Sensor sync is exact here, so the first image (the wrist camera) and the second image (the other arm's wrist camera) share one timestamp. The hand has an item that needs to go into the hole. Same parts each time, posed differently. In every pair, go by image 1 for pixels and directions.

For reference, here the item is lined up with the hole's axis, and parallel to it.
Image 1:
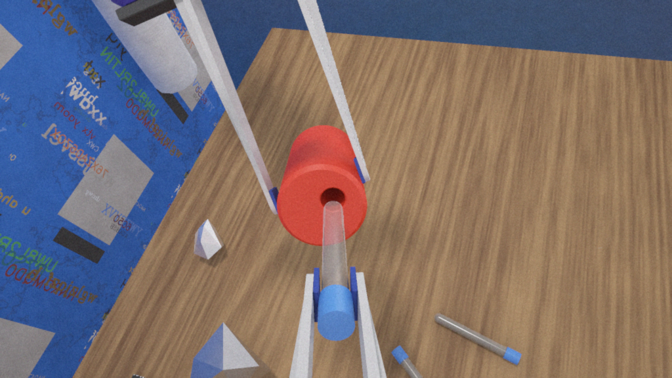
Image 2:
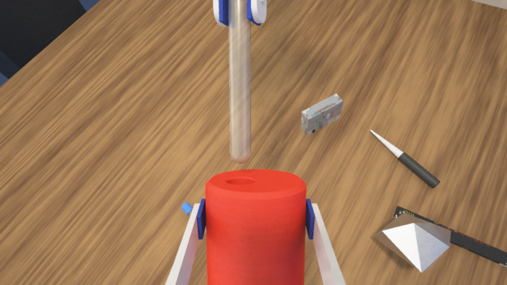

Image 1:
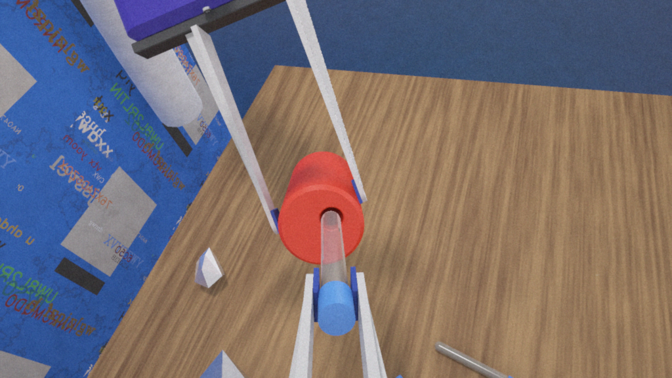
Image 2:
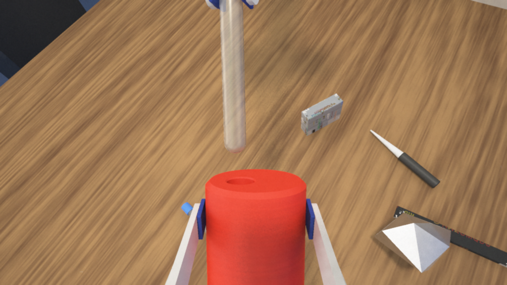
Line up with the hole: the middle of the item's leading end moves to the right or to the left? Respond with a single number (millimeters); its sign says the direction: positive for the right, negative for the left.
0
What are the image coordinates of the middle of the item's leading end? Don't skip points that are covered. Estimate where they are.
(330, 217)
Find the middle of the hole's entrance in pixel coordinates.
(331, 219)
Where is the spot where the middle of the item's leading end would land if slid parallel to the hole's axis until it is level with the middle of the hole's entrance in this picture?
(330, 207)

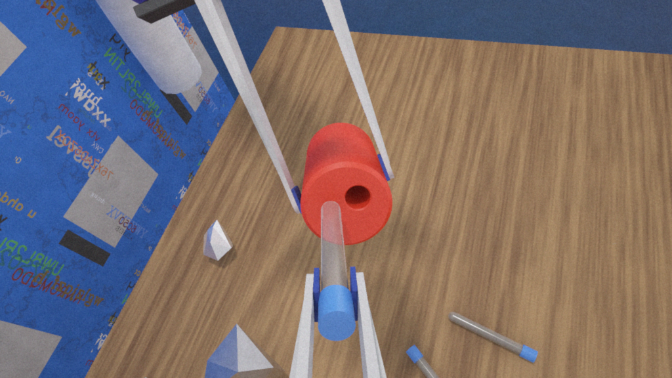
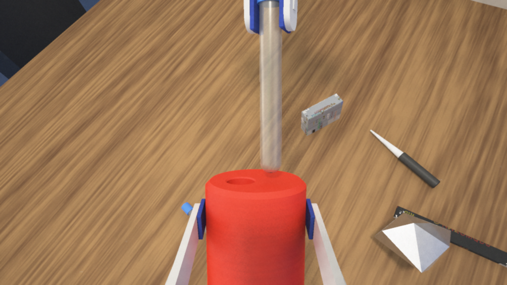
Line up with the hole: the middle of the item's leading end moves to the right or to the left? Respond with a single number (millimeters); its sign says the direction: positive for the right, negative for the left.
14
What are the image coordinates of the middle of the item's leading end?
(330, 206)
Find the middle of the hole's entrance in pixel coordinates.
(357, 198)
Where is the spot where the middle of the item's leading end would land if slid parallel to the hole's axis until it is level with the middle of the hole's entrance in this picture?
(330, 202)
